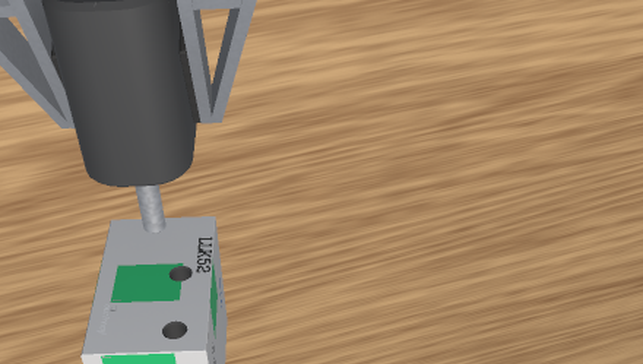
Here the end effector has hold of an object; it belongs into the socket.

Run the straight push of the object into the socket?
Yes. It's lined up and straight, so slide it straight in.
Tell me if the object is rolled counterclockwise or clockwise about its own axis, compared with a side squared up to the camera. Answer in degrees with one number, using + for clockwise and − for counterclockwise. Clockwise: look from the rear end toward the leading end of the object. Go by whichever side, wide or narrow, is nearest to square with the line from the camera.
11.3
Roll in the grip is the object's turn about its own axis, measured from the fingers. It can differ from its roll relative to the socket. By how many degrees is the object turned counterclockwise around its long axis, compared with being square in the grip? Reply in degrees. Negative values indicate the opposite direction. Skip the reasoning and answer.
0.0
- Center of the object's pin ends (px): (159, 199)
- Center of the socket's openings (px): (177, 300)
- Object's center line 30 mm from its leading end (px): (133, 55)
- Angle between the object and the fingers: 24.7°
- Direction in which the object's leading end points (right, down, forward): [0.04, 0.67, 0.74]
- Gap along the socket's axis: 0.0284 m
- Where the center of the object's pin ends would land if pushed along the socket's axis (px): (177, 301)
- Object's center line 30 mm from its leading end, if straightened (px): (133, 55)
